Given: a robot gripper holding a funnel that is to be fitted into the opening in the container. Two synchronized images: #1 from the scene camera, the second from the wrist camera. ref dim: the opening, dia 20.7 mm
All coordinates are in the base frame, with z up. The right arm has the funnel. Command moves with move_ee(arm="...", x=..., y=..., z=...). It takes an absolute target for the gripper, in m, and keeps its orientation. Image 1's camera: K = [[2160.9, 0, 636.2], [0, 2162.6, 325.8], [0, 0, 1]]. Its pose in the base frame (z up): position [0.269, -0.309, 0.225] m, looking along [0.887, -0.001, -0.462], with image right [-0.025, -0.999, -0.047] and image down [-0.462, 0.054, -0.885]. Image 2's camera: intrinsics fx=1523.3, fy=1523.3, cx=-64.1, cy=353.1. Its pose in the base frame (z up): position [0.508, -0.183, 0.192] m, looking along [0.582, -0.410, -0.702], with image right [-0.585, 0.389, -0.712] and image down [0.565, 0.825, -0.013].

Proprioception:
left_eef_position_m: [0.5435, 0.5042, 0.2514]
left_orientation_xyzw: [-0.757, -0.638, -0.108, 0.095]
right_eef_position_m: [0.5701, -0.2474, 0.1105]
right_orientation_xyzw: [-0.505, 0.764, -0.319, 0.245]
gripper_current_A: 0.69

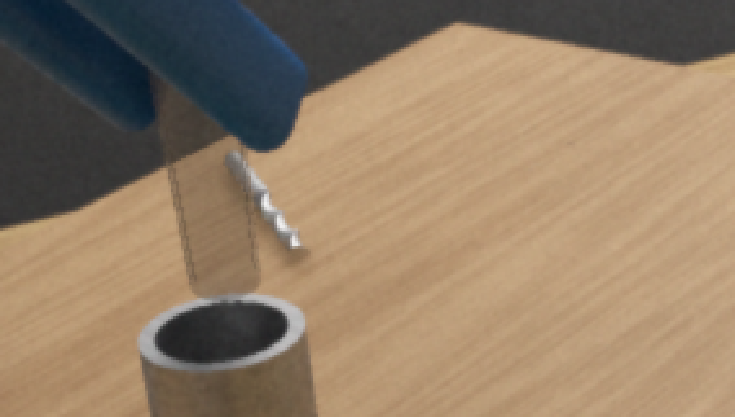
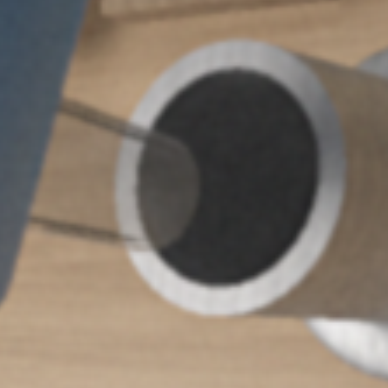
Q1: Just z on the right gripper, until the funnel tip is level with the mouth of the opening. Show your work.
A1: Now at [0.5701, -0.2474, 0.1105]
Move by [0.0000, 0.0000, -0.0062]
x: 0.5701 + 0.0000 = 0.5701
y: -0.2474 + 0.0000 = -0.2474
z: 0.1105 - 0.0062 = 0.1043
Answer: move_ee(arm="right", x=0.5701, y=-0.2474, z=0.1043)
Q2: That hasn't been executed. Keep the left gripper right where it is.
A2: move_ee(arm="left", x=0.5435, y=0.5042, z=0.2514)
